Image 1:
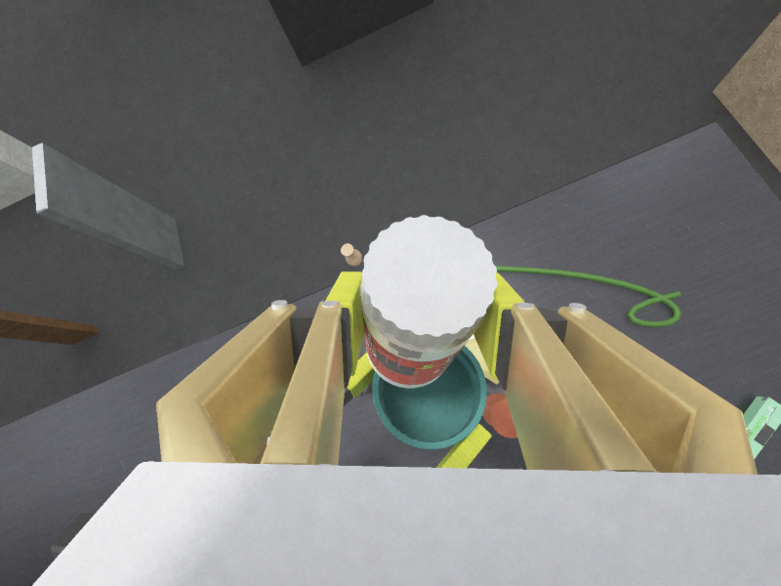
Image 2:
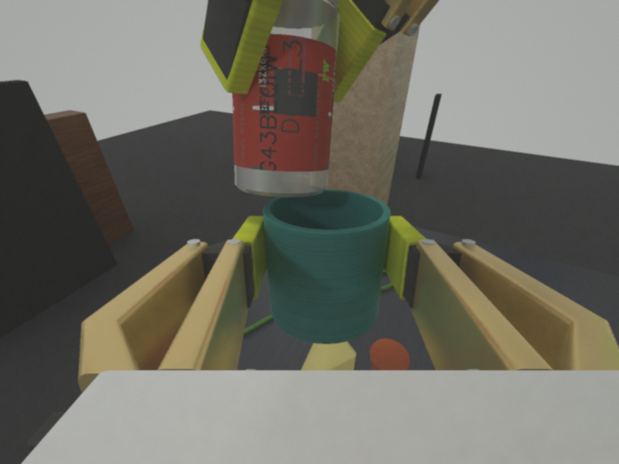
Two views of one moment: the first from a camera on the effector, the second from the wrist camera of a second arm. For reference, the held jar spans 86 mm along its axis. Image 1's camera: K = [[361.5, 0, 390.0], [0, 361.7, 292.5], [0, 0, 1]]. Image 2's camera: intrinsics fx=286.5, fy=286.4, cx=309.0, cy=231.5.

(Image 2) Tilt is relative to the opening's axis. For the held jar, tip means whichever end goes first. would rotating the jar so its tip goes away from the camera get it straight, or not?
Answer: yes
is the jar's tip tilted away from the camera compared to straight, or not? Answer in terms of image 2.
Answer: no
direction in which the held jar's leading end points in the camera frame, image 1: [-0.03, 0.41, 0.91]
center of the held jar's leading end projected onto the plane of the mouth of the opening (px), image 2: (282, 201)
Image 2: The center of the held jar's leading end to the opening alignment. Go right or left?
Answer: right
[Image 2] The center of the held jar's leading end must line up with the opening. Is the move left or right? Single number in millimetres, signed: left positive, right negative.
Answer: -21.7
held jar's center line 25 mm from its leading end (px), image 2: (283, 135)
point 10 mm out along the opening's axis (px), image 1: (429, 384)
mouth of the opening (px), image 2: (326, 206)
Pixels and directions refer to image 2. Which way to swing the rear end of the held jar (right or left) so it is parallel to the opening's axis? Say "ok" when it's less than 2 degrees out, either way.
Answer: left
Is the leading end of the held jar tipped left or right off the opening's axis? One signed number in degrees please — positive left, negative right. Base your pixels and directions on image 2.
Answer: 3.2
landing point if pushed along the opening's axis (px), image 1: (408, 348)
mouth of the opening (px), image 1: (429, 387)
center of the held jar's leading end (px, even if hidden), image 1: (408, 345)
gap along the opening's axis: 6.8 mm
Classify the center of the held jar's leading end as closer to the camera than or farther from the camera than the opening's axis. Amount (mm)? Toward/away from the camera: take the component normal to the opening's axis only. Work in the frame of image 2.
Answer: 8.5 mm farther
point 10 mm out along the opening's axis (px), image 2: (326, 186)
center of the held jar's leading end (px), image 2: (281, 188)
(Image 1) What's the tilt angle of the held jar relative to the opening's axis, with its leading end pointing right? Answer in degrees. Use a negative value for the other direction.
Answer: -6.4
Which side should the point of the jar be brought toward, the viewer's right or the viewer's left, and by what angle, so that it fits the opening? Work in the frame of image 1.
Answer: The viewer's right, 6.4°
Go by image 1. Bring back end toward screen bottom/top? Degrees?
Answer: Toward screen bottom, 2.2°
